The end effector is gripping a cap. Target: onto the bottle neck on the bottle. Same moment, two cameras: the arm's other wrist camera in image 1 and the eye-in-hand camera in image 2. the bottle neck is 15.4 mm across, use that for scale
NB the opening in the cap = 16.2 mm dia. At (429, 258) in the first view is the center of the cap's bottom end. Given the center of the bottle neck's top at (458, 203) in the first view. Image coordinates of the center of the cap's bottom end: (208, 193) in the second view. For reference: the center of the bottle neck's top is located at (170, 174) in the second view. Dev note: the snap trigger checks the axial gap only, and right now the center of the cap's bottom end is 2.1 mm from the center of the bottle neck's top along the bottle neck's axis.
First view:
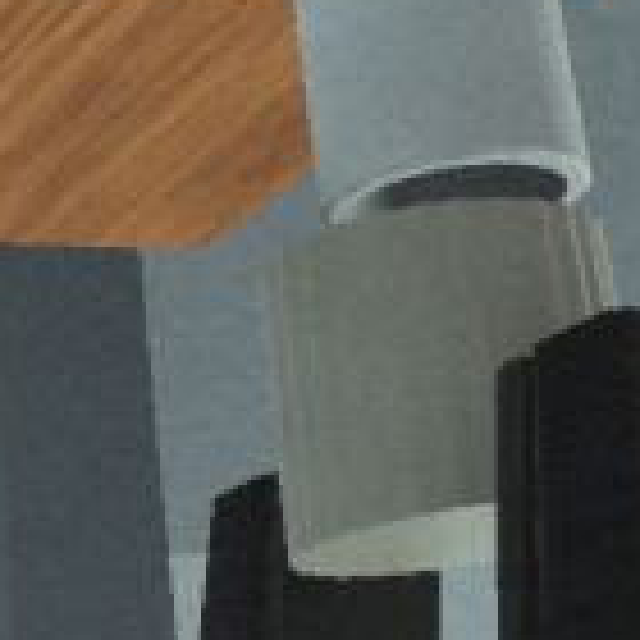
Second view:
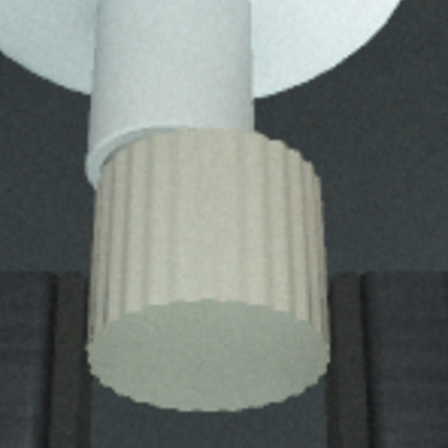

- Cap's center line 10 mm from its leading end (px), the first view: (456, 428)
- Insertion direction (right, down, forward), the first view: [-0.15, -0.92, 0.37]
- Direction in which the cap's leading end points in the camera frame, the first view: [-0.15, -0.92, 0.37]
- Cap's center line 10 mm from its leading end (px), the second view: (208, 293)
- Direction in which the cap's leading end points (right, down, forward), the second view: [0.00, -0.77, 0.63]
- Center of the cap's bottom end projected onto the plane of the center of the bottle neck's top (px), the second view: (208, 174)
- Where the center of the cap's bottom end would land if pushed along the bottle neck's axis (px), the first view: (424, 223)

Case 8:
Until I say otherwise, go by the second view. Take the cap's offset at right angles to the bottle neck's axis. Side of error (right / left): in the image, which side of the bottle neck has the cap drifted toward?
Right

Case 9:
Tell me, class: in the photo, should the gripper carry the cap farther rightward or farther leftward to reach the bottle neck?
It should carry it farther leftward.

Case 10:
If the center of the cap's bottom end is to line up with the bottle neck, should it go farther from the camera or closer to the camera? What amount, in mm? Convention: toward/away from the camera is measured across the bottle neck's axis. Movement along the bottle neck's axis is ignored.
0.1 mm farther

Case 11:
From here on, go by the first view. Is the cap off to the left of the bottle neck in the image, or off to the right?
It's off to the left.

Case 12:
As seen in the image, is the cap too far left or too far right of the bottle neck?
Too far left
